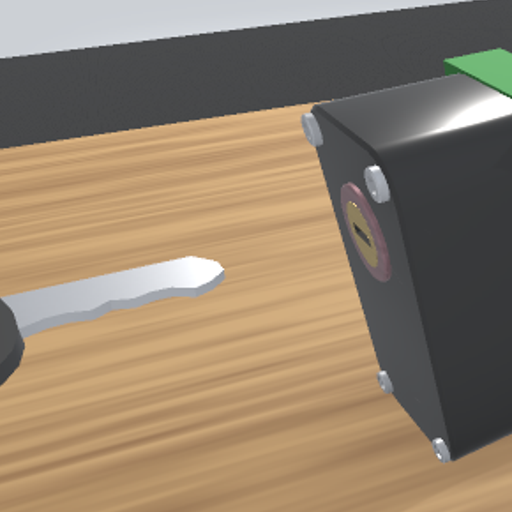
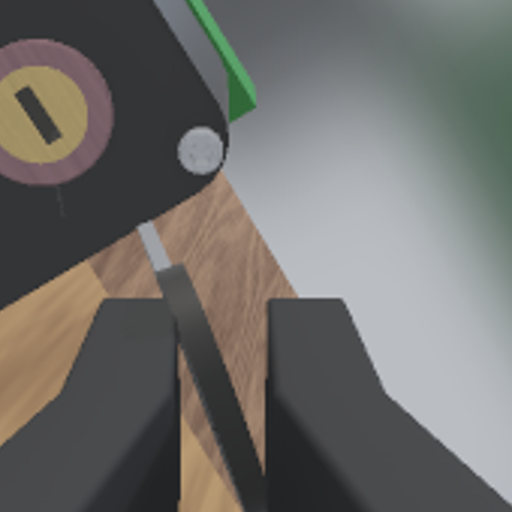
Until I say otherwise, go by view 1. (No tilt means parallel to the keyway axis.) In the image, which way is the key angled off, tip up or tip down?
Tip down

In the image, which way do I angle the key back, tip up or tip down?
Tip up

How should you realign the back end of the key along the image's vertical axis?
Tilt it down

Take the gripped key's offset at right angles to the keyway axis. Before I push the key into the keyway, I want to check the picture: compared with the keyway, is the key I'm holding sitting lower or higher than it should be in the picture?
higher

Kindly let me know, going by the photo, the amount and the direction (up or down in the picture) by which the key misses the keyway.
Up, 1.2 mm

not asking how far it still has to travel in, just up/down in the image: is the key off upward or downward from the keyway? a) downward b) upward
b

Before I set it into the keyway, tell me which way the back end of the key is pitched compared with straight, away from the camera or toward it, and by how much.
Toward the camera by 11°

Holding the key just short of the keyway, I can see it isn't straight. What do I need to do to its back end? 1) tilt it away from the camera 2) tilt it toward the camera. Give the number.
1

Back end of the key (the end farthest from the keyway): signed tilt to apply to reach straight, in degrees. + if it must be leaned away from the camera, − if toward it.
11°

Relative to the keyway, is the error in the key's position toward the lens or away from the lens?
Toward the lens
